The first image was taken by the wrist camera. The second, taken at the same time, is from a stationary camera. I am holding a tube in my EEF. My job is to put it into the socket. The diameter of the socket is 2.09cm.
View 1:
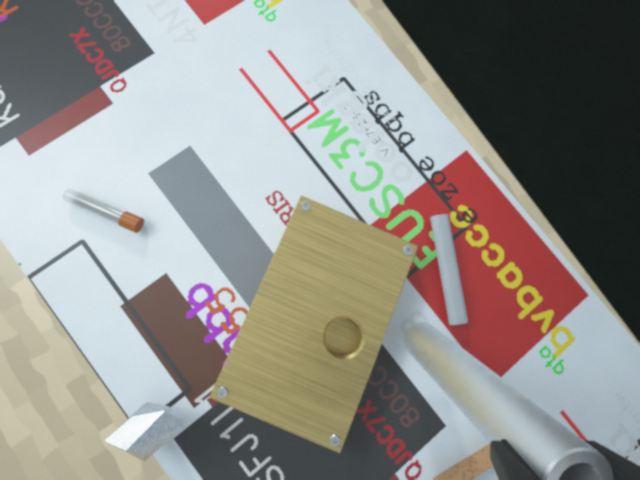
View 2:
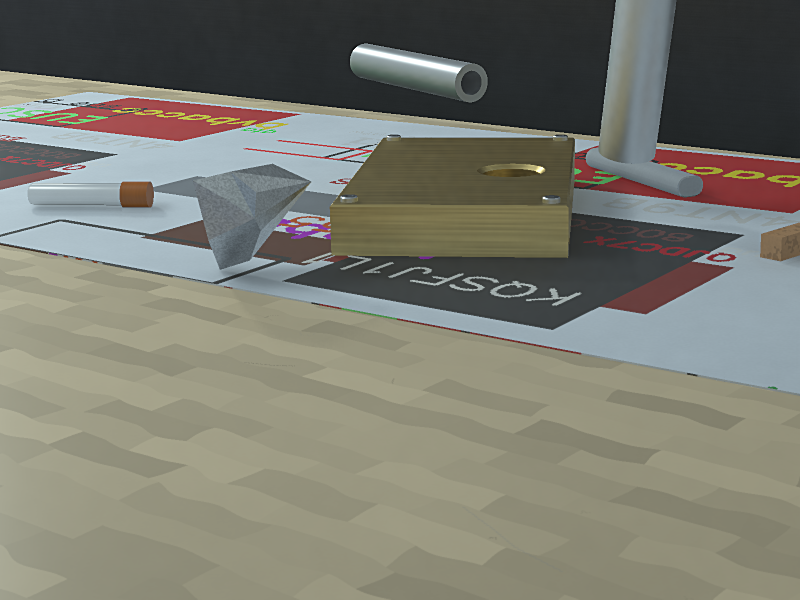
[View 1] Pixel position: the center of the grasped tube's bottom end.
(421, 339)
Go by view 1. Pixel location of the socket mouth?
(344, 337)
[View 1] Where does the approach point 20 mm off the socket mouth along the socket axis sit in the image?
(349, 340)
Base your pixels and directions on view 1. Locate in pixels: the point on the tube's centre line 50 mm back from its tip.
(461, 377)
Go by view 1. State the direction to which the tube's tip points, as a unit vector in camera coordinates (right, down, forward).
[-0.09, -0.07, 0.99]
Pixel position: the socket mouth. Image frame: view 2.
(511, 170)
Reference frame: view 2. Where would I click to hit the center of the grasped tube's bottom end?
(626, 152)
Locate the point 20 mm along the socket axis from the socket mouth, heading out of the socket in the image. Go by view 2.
(511, 113)
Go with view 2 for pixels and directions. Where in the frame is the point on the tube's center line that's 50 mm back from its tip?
(643, 17)
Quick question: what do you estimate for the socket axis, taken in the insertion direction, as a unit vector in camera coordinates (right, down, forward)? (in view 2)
[0.02, 0.96, 0.28]
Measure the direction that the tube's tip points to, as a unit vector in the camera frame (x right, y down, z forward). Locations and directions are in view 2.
[-0.05, 0.88, 0.48]
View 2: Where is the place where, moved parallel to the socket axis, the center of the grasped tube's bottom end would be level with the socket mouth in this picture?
(626, 161)
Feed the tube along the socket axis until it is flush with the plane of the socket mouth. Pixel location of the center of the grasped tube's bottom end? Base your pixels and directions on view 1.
(419, 339)
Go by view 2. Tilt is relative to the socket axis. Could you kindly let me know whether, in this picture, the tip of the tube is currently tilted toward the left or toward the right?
The tip is tilted toward the left.
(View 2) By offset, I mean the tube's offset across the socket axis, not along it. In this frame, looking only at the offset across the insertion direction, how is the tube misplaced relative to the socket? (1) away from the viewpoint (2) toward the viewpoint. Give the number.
1
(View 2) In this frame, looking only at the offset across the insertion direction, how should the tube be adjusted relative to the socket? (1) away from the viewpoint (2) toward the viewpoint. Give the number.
2
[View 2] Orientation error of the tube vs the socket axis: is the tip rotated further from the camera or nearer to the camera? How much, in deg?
further, 12 degrees
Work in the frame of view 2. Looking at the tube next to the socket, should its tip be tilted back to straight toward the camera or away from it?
Its tip should be tilted back toward the camera.
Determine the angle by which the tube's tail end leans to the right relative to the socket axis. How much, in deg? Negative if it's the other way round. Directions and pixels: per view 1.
0
